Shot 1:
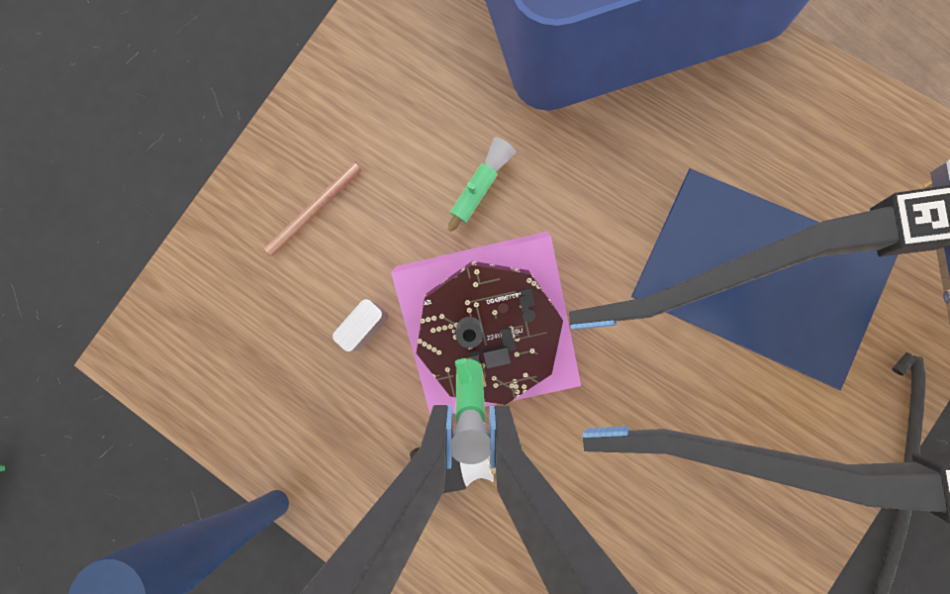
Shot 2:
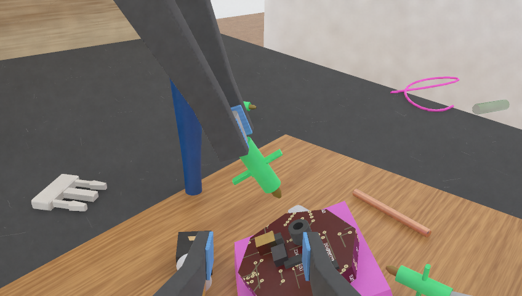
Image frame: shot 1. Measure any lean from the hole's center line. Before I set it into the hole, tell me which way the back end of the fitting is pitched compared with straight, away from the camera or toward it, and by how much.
Away from the camera by 10.7°

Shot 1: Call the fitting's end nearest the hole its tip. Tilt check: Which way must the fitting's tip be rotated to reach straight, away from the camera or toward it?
The tip must be rotated 10.7° away from the camera.

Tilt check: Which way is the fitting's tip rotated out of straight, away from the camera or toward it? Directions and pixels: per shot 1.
The tip is rotated 10.7° toward the camera.

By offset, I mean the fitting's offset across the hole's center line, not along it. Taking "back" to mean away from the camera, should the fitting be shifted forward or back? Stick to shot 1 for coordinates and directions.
forward
